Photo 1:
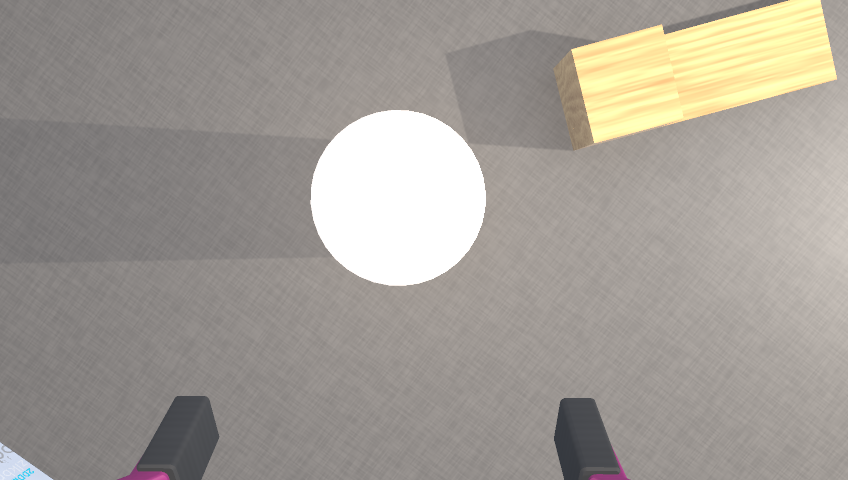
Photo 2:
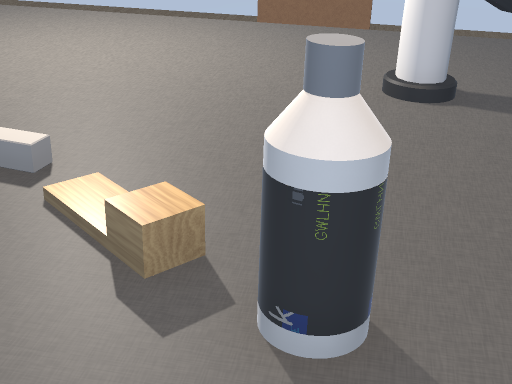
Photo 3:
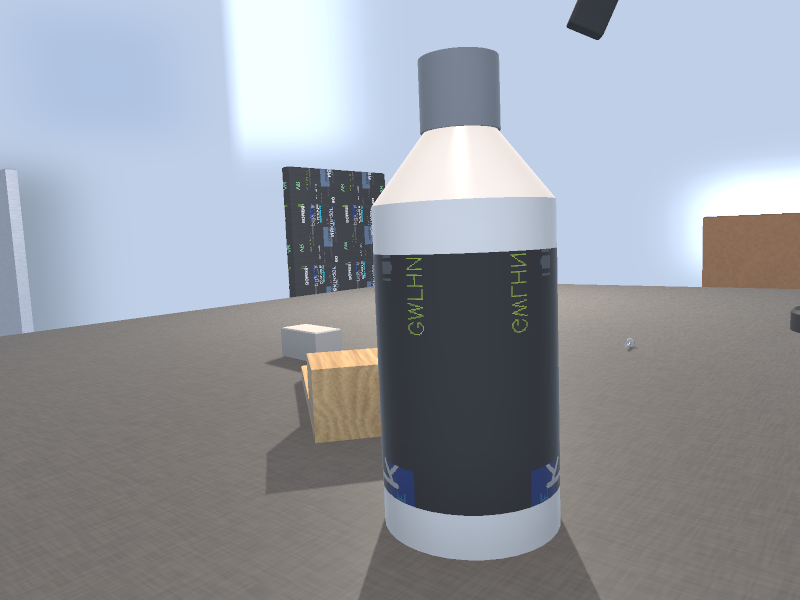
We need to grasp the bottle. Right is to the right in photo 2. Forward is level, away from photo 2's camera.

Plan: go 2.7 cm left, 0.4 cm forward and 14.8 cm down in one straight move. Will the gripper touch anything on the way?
Yes.
